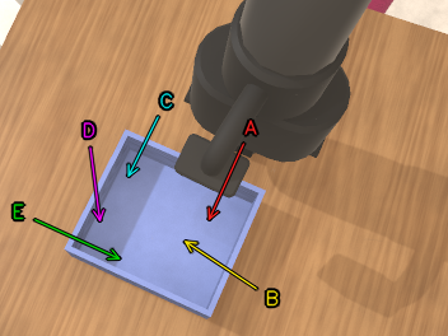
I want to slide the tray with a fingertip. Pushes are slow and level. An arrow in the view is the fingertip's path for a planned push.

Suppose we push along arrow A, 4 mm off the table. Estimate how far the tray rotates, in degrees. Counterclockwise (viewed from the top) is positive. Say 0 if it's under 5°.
-9
